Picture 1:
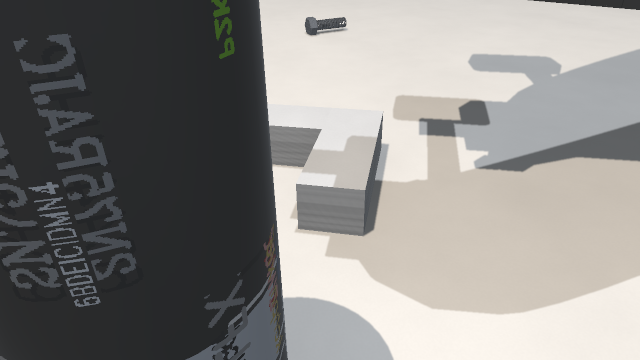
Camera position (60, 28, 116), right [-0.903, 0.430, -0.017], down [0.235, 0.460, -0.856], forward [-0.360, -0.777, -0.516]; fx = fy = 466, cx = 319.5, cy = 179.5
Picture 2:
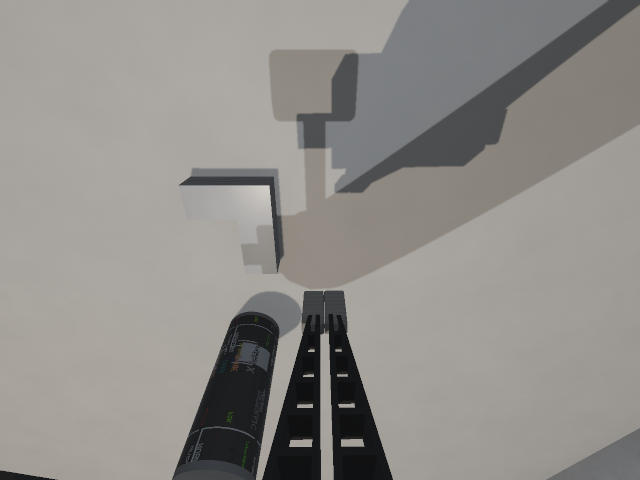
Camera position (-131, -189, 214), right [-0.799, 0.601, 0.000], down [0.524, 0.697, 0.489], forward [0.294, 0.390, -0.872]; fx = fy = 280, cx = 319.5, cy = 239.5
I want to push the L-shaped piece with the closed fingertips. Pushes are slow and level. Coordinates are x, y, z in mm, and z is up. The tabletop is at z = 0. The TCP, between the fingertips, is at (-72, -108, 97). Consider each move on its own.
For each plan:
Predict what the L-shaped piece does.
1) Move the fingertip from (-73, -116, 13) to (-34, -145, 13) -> It slides along with almost no turn.
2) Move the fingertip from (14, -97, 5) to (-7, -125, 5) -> It slides along with almost no turn.
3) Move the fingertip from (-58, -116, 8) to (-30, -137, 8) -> It slides, and turns clockwise by about 10° (seen from above).
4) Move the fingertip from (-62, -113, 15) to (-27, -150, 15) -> It slides along with almost no turn.
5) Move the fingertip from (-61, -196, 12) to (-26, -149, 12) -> It slides along with almost no turn.
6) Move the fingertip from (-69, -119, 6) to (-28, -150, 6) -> It slides along with almost no turn.
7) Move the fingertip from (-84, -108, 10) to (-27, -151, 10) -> It slides along with almost no turn.
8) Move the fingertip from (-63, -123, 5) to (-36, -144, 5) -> It slides along with almost no turn.
